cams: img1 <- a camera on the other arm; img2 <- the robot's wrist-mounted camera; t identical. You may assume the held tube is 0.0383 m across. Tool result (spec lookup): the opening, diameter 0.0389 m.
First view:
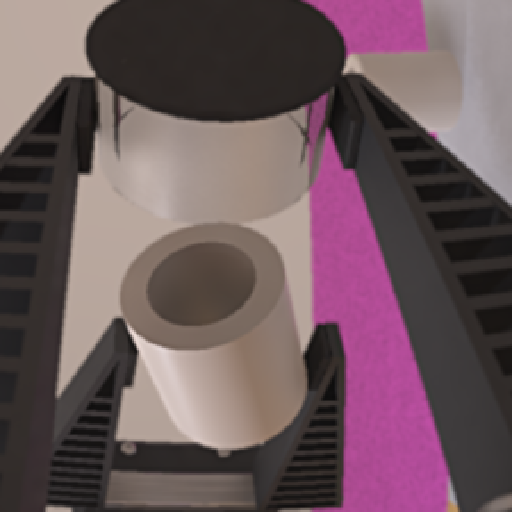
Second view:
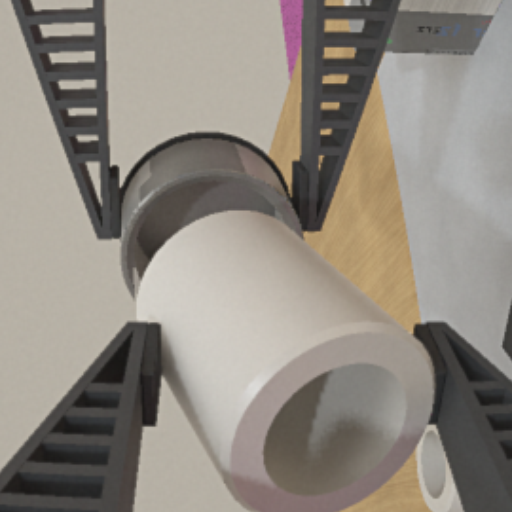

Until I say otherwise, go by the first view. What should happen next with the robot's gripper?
Tilt the held tube's tail end 15 degrees left, pivoting on its leading end. Move the held tube 7.2 mm away from the camera. Then guide it straight in.
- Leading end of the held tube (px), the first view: (200, 282)
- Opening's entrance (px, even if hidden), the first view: (209, 148)
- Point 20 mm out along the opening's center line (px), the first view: (205, 217)
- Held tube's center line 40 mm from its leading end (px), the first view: (231, 374)
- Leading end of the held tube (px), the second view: (226, 298)
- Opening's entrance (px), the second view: (213, 257)
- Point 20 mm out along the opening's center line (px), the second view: (222, 296)
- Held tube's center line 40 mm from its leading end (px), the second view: (314, 404)
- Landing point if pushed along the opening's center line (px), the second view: (211, 230)
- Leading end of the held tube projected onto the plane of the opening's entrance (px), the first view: (209, 171)

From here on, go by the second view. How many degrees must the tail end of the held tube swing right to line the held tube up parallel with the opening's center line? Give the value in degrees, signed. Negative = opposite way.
-14

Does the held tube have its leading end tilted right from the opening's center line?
No
